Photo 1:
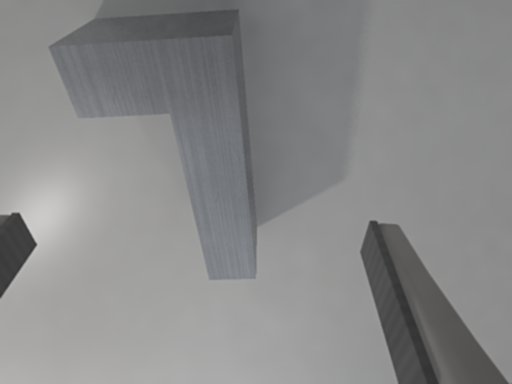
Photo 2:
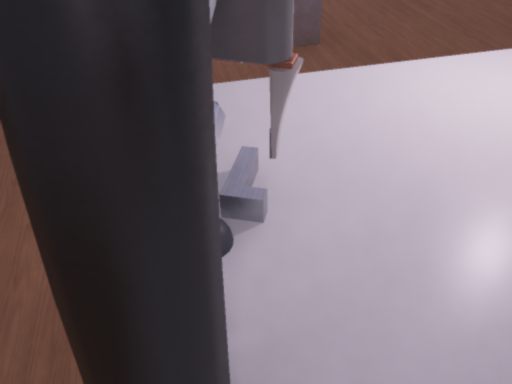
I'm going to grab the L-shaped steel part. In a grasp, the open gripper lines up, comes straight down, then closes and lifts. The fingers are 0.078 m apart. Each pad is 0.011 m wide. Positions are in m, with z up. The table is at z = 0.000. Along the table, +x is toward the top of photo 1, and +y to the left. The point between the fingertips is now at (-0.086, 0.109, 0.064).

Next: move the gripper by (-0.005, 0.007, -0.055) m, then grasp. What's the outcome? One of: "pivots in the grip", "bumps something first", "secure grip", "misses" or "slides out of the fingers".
secure grip

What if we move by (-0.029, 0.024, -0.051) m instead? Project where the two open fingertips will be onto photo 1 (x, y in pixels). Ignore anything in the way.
(68, 189) and (261, 194)
